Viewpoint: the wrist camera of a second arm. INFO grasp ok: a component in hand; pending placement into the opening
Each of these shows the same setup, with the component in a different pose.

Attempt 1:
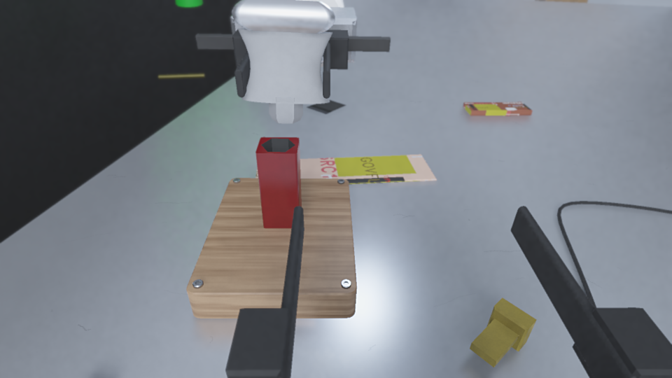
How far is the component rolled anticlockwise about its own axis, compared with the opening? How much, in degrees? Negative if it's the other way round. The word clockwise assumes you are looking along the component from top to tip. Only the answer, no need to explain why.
2
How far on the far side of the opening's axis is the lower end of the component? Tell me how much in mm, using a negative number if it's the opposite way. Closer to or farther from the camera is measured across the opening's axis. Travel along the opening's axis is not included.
8
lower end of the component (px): (286, 120)
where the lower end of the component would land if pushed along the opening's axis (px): (287, 137)
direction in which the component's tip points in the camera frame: [-0.05, 0.90, 0.43]
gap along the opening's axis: 11 mm

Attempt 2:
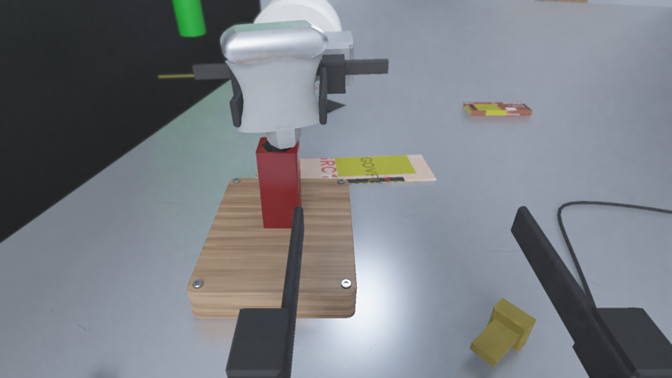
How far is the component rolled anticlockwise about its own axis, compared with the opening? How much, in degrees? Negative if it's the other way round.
15
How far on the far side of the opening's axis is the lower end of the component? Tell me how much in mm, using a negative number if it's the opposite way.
-1
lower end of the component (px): (284, 142)
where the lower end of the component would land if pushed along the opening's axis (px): (285, 145)
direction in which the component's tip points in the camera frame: [0.03, 0.84, 0.54]
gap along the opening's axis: 1 mm
